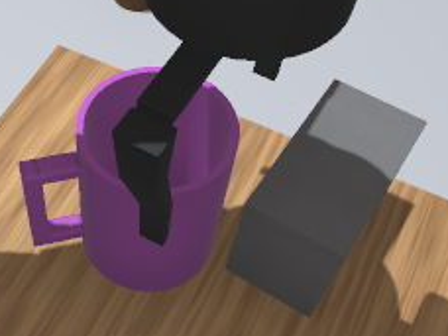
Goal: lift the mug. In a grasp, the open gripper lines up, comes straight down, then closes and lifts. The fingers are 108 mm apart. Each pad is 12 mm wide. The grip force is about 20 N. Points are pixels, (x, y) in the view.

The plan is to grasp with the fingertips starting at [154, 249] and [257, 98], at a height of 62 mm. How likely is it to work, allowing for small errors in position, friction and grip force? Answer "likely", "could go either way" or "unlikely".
could go either way
